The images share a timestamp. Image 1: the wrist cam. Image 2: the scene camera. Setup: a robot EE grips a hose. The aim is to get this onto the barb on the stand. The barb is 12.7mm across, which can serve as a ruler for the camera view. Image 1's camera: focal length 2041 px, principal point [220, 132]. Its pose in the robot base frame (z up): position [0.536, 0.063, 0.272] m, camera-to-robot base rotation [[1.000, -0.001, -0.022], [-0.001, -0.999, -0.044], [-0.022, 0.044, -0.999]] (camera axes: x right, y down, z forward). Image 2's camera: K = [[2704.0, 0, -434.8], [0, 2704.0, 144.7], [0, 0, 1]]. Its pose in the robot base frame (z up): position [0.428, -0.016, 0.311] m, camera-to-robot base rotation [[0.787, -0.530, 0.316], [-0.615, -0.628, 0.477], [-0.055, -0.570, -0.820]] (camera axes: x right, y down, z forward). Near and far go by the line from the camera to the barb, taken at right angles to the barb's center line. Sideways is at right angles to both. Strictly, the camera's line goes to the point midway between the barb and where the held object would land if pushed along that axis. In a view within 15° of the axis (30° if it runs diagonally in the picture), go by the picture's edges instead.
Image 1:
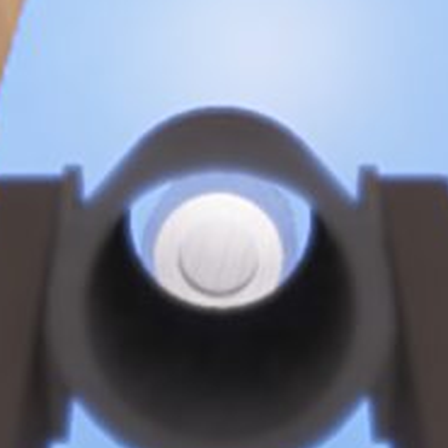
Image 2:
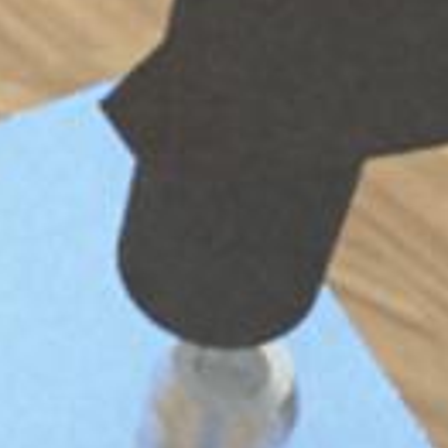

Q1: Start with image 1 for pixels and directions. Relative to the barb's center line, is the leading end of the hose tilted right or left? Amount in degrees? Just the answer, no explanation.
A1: left, 1°
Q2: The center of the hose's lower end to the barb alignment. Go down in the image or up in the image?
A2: down
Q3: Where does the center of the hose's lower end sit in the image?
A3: [220, 217]
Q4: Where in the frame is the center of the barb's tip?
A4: [218, 258]
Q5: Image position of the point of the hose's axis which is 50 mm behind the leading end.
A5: [220, 305]
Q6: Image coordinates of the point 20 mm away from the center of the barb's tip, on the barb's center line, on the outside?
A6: [211, 289]
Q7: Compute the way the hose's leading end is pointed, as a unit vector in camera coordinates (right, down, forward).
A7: [0.00, -0.04, 1.00]
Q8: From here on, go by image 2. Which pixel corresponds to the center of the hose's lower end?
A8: [217, 264]
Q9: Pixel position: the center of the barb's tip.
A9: [232, 367]
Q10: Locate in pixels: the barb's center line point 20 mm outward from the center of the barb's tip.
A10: [270, 236]
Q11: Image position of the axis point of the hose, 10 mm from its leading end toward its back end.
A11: [238, 194]
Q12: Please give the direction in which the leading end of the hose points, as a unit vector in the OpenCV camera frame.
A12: [0.04, 0.58, 0.81]
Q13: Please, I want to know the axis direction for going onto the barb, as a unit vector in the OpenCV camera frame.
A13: [0.05, 0.57, 0.82]
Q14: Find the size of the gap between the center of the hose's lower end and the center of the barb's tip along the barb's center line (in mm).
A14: 11 mm
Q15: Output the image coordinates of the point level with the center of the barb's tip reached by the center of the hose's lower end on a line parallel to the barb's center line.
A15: [199, 332]
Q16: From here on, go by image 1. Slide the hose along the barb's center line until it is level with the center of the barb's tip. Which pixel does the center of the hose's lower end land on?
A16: [223, 206]
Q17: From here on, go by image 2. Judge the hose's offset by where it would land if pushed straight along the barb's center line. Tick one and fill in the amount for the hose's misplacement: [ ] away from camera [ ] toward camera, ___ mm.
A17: Away from camera, 2 mm
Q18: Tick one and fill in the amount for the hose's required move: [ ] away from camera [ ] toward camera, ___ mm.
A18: Toward camera, 2 mm
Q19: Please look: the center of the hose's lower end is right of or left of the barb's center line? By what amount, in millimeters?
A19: left, 3 mm
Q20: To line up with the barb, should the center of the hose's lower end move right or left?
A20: right
